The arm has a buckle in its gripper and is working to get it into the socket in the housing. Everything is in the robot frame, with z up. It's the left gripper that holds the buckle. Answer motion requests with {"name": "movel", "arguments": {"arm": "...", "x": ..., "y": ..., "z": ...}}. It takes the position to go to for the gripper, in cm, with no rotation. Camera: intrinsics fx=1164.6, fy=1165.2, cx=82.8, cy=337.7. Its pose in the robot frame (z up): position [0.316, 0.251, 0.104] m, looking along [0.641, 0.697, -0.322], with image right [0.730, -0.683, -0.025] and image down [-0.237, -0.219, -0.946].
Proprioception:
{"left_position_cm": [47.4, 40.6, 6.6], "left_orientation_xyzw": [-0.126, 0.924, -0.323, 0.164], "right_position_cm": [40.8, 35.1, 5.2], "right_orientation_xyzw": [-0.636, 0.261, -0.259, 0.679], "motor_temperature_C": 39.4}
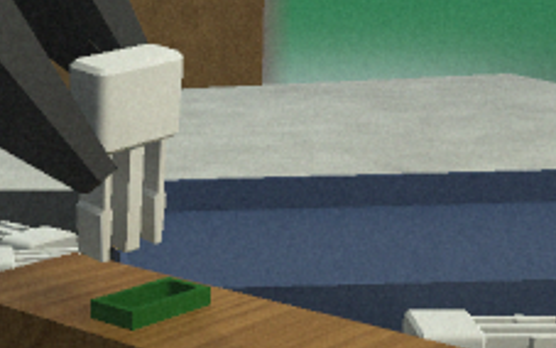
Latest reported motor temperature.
39.4 C

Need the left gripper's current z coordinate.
6.6 cm
